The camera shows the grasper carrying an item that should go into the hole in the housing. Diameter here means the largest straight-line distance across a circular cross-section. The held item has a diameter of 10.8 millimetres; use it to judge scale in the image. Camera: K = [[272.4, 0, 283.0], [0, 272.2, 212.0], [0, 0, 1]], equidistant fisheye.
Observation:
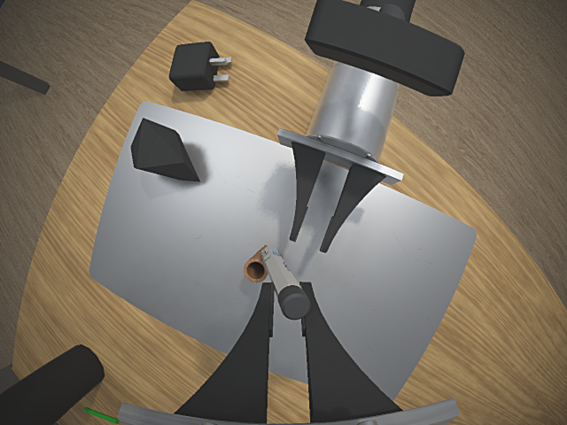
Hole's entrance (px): (255, 270)
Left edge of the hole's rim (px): (246, 270)
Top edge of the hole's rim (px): (255, 262)
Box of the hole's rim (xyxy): [246, 262, 264, 279]
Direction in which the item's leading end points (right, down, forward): [-0.17, -0.10, 0.98]
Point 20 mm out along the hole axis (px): (250, 277)

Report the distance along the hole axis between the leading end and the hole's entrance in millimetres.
Can't tell exactly from this far: probably 0 to 11 mm. A closer look would settle it.
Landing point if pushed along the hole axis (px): (265, 245)

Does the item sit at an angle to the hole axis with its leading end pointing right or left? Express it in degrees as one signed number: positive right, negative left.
-14

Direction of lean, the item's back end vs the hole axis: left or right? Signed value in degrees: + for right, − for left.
+14

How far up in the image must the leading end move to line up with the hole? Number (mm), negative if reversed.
-19.0

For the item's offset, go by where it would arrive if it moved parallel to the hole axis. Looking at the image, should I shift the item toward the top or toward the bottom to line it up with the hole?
Shift it toward the bottom of the image.

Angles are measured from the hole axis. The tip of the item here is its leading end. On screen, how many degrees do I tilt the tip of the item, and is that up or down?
5°, down
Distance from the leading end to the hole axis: 20.4 mm
